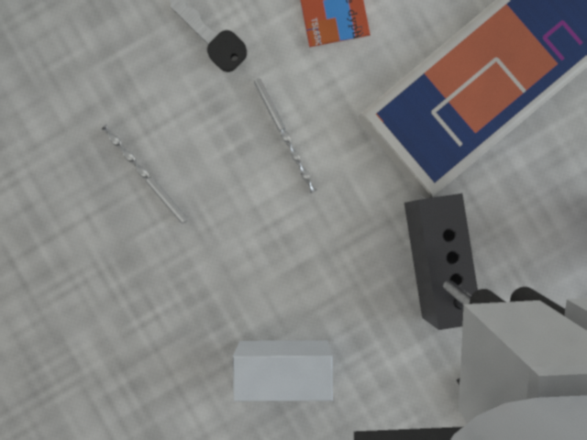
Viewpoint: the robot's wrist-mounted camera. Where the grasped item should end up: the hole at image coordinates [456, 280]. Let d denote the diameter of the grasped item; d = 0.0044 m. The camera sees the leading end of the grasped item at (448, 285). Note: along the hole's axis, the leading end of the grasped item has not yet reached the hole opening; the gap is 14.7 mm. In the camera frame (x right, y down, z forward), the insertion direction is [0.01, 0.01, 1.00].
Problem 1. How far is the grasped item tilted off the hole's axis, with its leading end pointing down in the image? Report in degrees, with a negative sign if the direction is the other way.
-8
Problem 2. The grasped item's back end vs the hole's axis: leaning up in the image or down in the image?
Down
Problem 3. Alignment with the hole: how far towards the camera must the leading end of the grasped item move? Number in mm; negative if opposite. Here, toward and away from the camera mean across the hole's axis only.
-10.1
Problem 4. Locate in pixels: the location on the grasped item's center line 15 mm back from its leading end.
(463, 297)
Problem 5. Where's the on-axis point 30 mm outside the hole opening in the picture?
(495, 293)
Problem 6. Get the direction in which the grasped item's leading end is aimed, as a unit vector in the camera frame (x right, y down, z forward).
[0.08, -0.11, 0.99]
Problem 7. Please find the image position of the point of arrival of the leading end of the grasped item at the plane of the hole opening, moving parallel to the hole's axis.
(433, 279)
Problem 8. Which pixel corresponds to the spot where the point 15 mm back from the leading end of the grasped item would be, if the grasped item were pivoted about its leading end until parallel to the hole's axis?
(467, 292)
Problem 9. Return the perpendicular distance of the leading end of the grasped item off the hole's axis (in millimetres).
10.6 mm
